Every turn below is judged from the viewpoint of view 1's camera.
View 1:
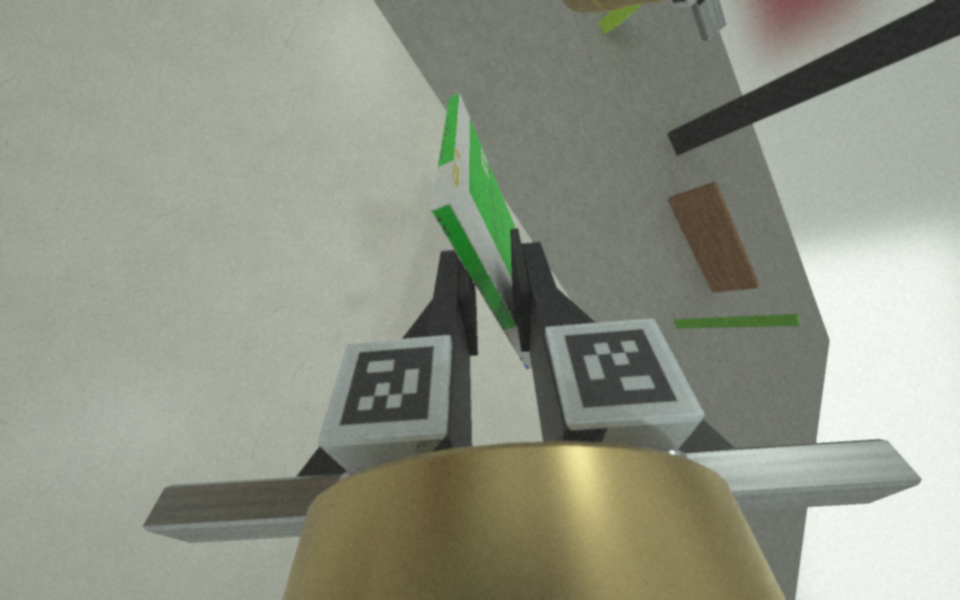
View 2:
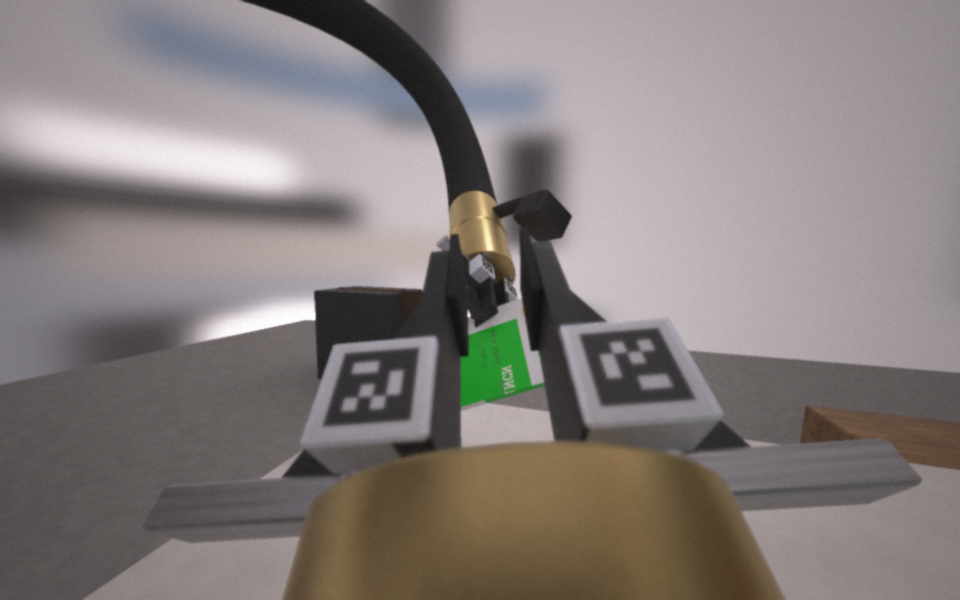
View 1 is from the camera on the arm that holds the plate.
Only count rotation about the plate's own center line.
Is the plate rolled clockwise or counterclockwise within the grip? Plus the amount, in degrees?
18.1° counterclockwise
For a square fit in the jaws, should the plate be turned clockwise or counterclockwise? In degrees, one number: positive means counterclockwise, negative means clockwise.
-18.1
